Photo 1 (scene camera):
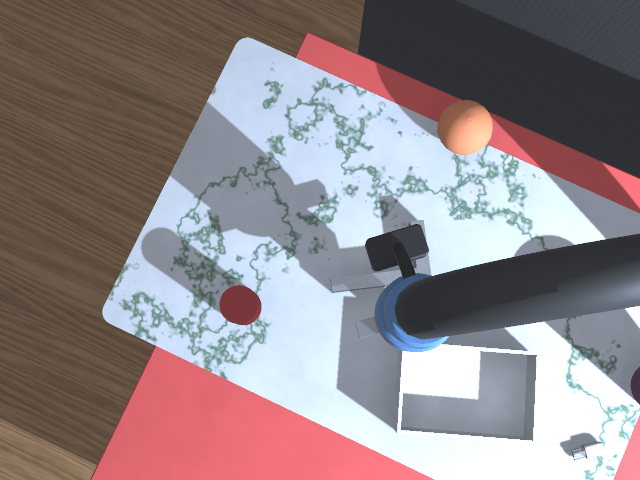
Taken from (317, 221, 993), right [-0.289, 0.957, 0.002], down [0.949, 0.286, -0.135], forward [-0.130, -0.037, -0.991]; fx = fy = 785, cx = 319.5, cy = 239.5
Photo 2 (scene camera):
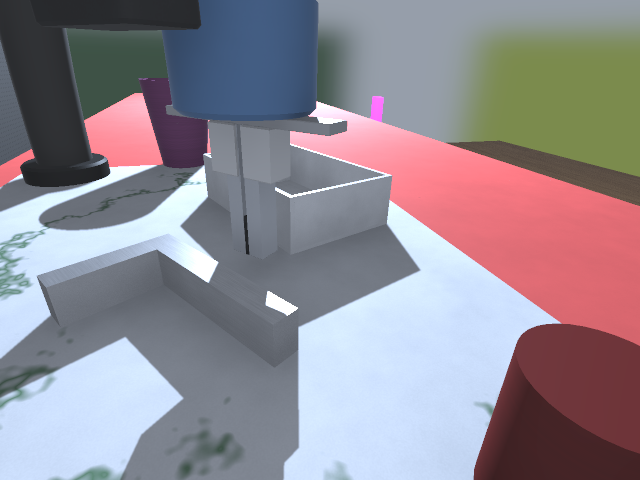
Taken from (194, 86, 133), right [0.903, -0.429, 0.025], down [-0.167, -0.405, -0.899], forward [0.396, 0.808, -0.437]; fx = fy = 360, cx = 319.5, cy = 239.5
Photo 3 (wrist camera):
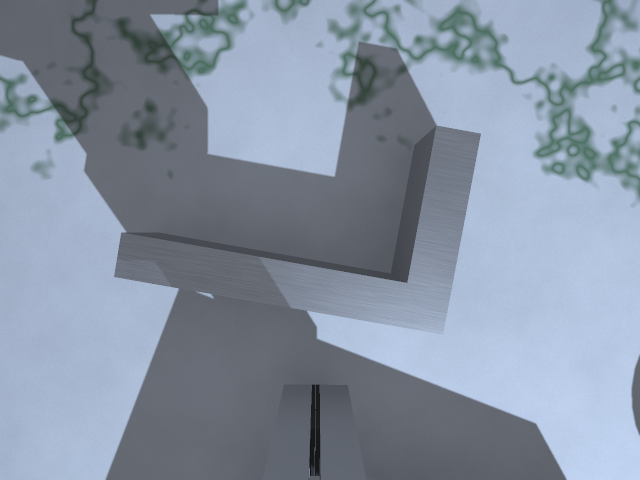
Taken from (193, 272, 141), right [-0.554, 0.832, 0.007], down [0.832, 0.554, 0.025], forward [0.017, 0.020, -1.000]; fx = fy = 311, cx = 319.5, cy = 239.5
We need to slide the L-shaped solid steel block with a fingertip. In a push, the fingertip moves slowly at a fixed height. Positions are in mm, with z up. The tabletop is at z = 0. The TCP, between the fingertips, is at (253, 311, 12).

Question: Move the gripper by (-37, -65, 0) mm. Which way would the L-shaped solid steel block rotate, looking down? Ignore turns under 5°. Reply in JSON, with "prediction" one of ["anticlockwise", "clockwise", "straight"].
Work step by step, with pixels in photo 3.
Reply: The push goes from (315, 403) to (233, 245).
In photo 3, it goes mostly up.
The center of mass is at (333, 256).
The push's line passes left of the center of mass.
Pushing up, left of the center of mass, turns it clockwise.
Answer: {"prediction": "clockwise"}
